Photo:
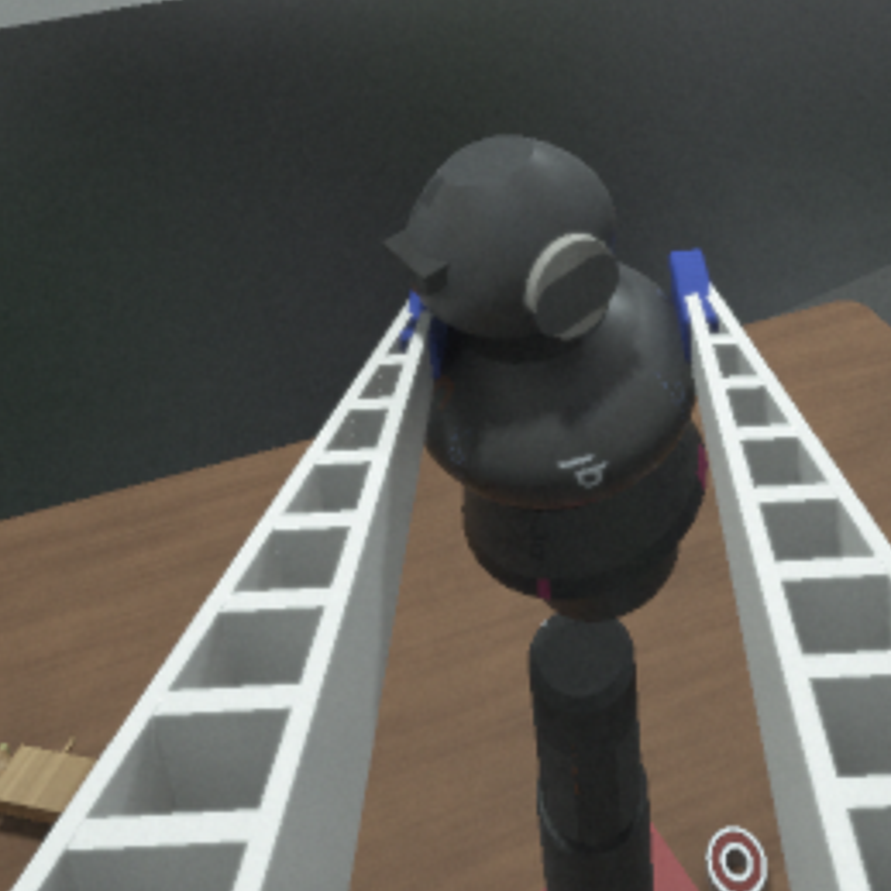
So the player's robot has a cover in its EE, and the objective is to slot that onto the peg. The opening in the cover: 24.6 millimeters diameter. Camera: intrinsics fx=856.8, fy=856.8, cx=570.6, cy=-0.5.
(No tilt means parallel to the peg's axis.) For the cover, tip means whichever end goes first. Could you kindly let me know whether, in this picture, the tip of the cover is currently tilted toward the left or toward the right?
The tip is tilted toward the right.
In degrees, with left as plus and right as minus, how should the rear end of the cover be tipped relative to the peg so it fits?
-10°
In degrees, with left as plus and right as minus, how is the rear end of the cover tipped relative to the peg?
+10°
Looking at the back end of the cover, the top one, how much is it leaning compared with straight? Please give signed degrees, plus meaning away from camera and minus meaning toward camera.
-2°
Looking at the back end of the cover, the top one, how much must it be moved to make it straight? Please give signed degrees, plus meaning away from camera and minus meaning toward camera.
+2°
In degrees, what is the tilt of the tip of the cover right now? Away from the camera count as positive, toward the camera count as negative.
+2°
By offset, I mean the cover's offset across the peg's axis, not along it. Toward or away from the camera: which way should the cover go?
Away from the camera
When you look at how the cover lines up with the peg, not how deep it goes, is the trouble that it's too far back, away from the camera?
No
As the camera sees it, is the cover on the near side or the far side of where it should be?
the near side
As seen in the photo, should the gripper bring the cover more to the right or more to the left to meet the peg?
It should bring it more to the left.
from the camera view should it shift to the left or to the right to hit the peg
to the left
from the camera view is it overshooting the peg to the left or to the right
to the right
